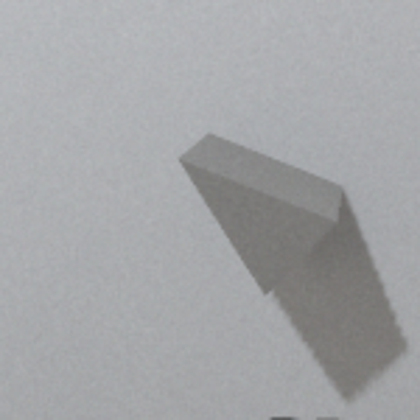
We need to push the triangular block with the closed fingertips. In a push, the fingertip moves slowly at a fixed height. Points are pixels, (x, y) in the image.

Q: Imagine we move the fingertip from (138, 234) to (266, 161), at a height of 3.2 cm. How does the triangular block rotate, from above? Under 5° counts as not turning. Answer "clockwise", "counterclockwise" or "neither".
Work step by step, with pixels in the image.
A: In the image, it goes mostly right.
The center of mass is at (269, 207). Projected to the push's height, it's at (264, 217).
The push's line passes above the center of mass.
Pushing right, above the center of mass, turns it clockwise.
Answer: clockwise
